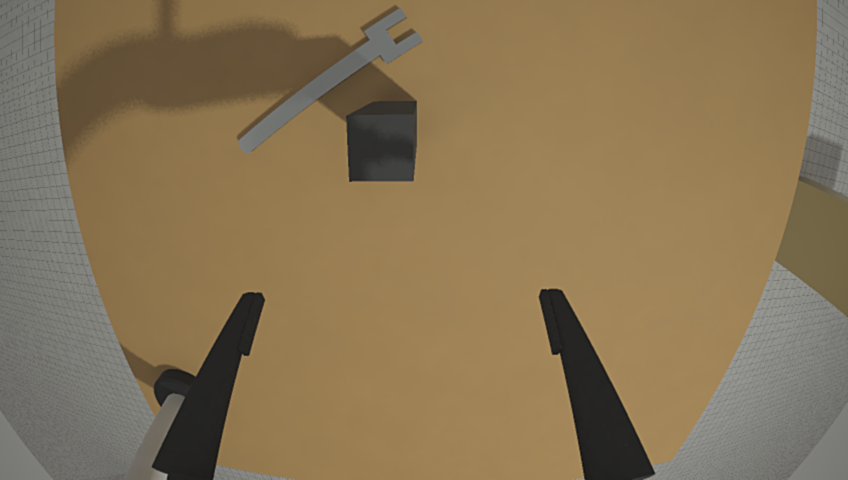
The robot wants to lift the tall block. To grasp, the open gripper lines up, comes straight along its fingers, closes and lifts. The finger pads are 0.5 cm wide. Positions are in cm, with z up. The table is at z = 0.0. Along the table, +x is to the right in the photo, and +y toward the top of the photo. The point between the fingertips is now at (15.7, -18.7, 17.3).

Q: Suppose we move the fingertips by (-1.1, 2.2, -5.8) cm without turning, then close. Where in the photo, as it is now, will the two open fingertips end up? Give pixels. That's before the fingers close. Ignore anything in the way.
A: (278, 190) and (487, 184)

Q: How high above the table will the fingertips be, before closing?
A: 11.4 cm

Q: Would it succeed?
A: No.
